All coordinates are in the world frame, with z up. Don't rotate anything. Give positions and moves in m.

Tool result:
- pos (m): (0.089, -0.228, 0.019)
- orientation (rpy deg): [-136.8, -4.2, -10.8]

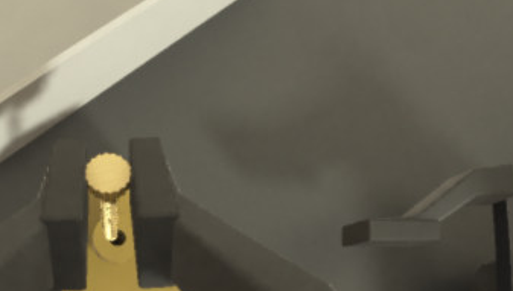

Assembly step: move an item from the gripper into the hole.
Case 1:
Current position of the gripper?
(0.089, -0.228, 0.019)

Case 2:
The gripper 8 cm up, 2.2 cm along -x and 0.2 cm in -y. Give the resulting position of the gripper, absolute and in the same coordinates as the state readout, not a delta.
(0.067, -0.230, 0.099)
